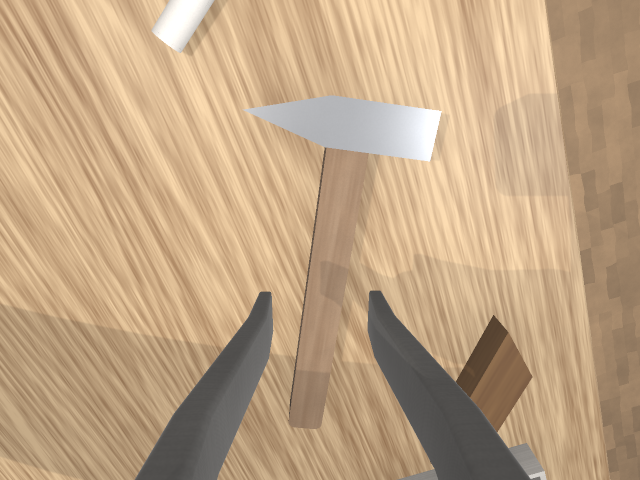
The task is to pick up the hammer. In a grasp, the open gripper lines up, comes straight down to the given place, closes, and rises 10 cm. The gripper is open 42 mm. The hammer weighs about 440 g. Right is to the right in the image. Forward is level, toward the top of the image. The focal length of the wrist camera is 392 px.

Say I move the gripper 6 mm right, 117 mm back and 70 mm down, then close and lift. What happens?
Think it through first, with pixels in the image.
Open fingertips: [296, 408] and [355, 406]
Their height above the table: 10 mm
Way in: a finger hits the hammer at [288, 421].
Answer: A finger hits the hammer on the way in.

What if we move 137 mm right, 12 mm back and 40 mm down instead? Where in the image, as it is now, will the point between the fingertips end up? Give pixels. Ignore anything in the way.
[565, 291]

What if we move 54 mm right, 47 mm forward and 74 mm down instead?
[410, 174]

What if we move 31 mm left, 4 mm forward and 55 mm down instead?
[262, 256]

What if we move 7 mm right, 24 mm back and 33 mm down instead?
[332, 320]
